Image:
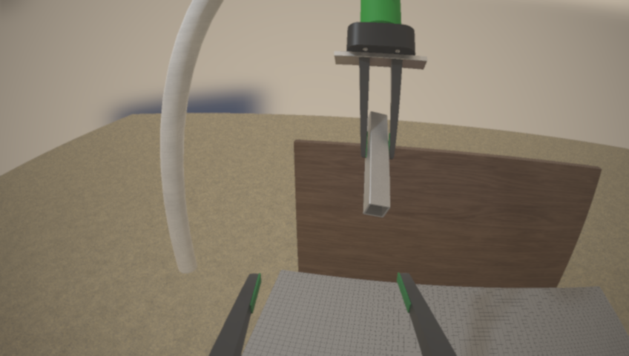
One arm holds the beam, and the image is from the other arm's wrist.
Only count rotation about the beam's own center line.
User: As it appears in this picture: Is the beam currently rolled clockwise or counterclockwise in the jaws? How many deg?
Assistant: Clockwise, 14 degrees

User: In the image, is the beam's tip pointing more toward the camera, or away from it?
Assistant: Toward

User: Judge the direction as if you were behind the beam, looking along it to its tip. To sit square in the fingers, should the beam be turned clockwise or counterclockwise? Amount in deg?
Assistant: Clockwise, 14 degrees
